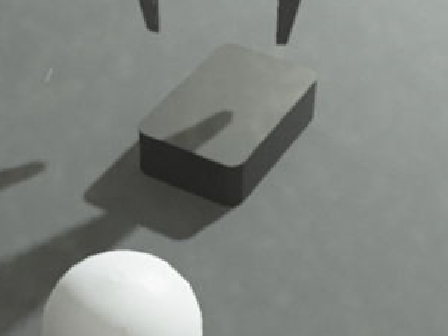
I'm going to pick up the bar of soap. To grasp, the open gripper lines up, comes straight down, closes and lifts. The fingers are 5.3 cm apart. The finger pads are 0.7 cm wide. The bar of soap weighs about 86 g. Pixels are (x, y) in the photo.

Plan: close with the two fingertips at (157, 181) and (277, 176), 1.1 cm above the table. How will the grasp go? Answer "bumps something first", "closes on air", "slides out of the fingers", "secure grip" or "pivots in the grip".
slides out of the fingers
